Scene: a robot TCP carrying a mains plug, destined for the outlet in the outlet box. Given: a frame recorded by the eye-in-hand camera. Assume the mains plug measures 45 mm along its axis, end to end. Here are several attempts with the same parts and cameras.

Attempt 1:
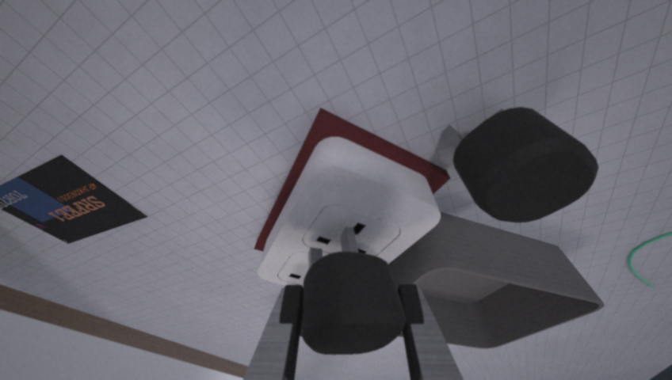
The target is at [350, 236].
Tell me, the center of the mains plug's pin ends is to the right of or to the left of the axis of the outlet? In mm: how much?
Left, 4.8 mm

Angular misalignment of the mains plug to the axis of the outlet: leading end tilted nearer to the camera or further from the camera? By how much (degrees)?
Further, 2°

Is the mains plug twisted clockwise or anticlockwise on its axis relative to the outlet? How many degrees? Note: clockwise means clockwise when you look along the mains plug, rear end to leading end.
Anticlockwise, 7°

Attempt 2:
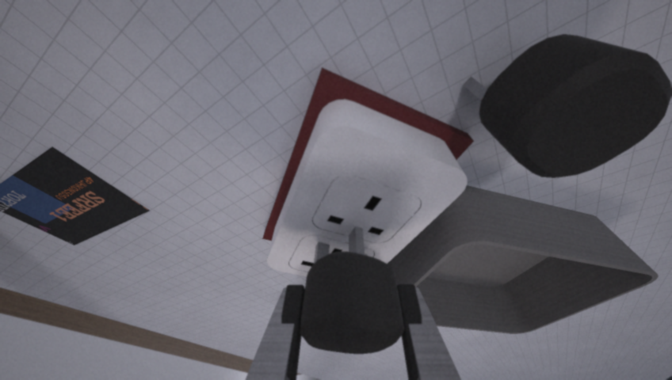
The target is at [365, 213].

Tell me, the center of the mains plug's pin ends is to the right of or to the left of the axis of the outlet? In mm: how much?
Left, 8.6 mm

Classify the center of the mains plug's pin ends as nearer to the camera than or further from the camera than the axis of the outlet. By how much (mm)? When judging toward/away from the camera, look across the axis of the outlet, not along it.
Further, 16.6 mm

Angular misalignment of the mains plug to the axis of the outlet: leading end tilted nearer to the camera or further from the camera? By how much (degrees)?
Further, 1°

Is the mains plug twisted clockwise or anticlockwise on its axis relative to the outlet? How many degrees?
Anticlockwise, 1°

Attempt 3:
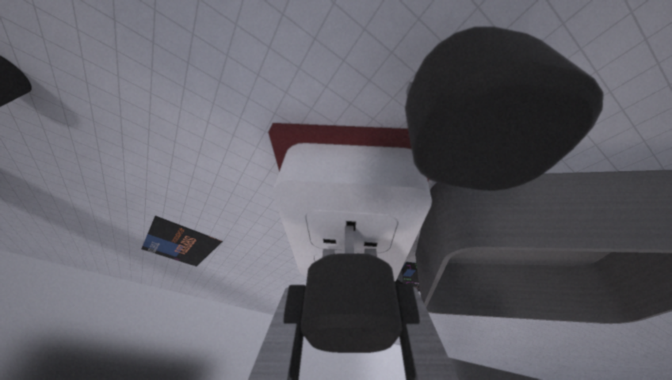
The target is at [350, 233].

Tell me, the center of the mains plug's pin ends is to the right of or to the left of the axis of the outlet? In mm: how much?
Left, 0.4 mm

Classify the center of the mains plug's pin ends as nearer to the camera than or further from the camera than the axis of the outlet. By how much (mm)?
Further, 2.5 mm

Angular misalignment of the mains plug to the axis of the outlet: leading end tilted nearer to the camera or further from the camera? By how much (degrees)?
Further, 7°

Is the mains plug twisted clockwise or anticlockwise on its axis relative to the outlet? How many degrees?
Anticlockwise, 2°

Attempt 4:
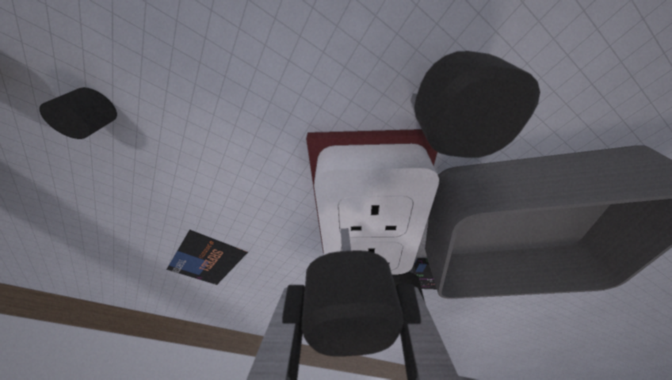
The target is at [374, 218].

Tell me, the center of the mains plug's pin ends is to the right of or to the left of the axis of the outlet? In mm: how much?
Left, 17.3 mm

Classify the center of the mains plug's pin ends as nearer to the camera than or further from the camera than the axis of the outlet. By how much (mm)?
Nearer, 8.8 mm

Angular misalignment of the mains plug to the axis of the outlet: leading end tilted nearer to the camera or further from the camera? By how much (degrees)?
Further, 7°

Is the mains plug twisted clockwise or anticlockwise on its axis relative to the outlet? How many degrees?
0°
